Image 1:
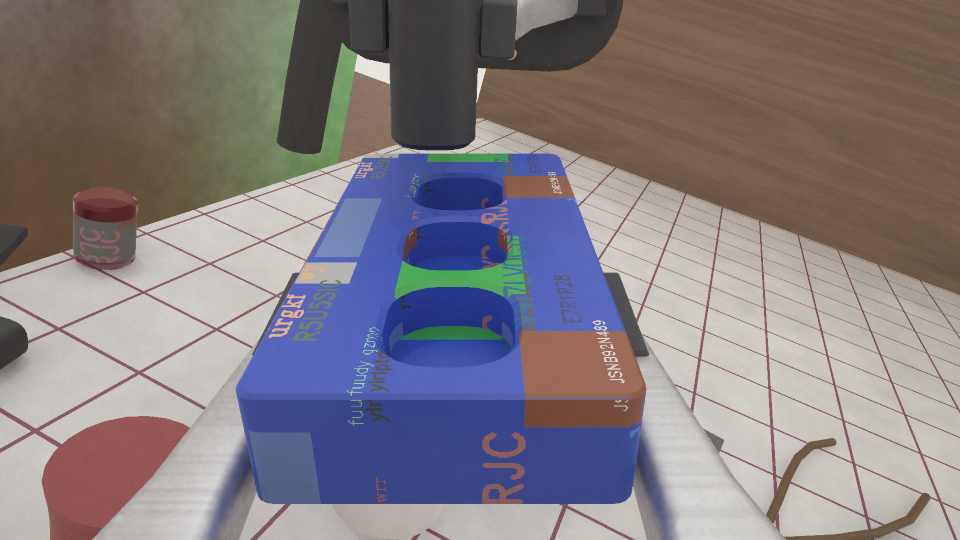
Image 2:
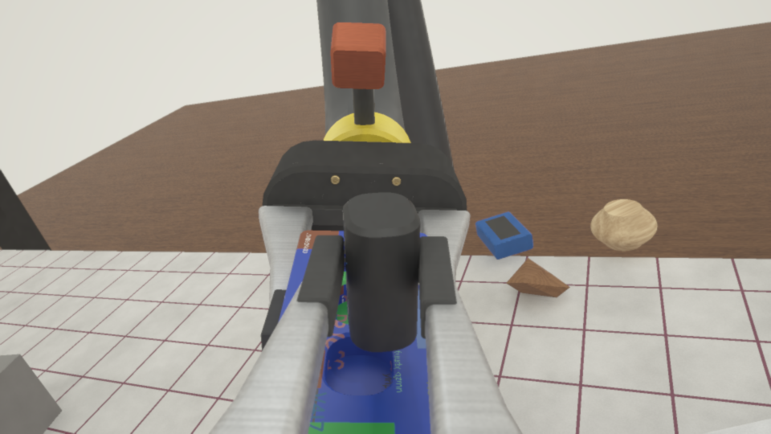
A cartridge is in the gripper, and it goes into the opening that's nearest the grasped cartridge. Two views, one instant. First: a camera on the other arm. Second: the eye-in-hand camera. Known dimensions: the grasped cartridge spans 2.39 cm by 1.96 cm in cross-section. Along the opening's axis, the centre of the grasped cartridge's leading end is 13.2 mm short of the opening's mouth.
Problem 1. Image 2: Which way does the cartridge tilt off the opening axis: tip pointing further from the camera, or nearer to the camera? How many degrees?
0°

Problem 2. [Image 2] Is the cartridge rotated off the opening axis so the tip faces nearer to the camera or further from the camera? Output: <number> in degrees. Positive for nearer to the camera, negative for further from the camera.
0

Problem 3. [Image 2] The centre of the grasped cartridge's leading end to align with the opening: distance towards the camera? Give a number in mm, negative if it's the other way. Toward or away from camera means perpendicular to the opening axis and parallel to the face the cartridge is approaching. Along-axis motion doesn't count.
0

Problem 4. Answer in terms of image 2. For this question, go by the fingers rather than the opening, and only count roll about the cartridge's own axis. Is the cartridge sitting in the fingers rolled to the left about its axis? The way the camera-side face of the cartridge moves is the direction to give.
No

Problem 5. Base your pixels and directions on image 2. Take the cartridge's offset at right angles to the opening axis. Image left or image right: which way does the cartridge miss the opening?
Image right

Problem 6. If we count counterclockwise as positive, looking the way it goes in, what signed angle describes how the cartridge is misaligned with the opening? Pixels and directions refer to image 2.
7°

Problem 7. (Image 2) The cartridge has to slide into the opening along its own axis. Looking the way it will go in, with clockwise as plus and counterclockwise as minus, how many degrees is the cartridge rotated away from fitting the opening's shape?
-7°

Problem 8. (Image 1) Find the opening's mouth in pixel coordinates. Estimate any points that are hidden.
(460, 190)

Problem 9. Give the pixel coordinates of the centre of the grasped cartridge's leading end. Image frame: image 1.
(432, 137)

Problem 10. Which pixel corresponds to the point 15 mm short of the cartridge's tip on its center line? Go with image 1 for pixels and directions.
(432, 73)

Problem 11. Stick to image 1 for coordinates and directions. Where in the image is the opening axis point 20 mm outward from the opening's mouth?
(458, 108)

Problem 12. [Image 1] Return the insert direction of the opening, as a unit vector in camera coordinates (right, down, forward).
[0.00, 0.90, 0.45]

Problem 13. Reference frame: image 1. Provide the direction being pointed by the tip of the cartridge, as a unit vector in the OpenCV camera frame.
[-0.04, 0.89, 0.44]

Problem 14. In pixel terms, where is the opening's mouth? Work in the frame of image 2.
(359, 361)

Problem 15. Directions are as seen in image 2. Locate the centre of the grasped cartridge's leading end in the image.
(381, 327)

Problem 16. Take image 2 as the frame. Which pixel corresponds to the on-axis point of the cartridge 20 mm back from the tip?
(381, 271)

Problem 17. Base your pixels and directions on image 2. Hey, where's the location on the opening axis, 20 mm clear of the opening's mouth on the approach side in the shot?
(360, 309)

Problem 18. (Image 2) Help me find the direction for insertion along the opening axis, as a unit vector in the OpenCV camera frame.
[-0.04, 0.88, 0.46]

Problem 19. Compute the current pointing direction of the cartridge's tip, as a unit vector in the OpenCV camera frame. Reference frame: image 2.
[0.00, 0.88, 0.47]

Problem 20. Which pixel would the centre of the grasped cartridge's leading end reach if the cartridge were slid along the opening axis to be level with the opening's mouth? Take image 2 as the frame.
(380, 360)

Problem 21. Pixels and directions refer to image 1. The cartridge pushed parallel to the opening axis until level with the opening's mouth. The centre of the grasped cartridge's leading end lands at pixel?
(434, 190)

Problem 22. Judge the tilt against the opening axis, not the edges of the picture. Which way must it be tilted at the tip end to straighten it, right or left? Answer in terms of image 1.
right

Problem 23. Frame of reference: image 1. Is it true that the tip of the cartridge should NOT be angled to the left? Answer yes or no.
yes
